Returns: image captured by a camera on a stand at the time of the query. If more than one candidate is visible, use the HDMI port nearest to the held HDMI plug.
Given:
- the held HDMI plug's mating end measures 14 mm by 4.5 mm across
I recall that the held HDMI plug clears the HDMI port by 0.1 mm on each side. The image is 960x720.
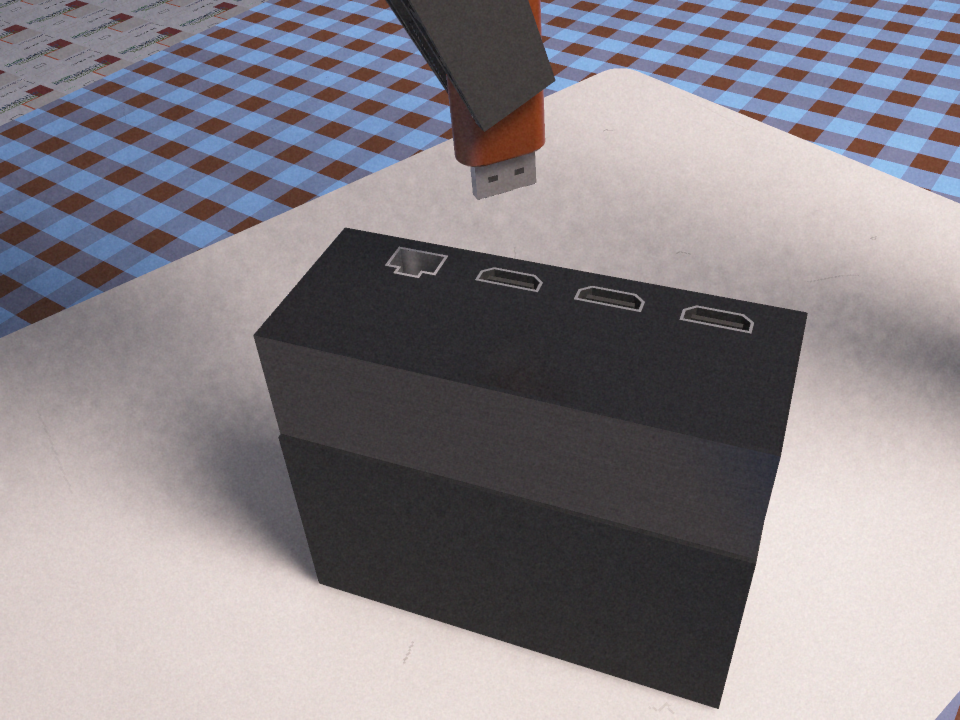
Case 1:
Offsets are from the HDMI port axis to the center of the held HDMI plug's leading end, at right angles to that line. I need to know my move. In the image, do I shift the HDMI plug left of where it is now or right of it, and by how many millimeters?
Right of it, 1 mm
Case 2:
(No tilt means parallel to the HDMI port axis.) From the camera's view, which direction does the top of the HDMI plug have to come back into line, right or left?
Right
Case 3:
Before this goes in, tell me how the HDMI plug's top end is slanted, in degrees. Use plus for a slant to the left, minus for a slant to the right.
+2°
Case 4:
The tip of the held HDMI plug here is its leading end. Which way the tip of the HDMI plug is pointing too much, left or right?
It points too much to the right.
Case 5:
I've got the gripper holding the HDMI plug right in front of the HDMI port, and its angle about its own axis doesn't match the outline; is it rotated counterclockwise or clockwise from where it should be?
It's rotated 44° counterclockwise from where it should be.
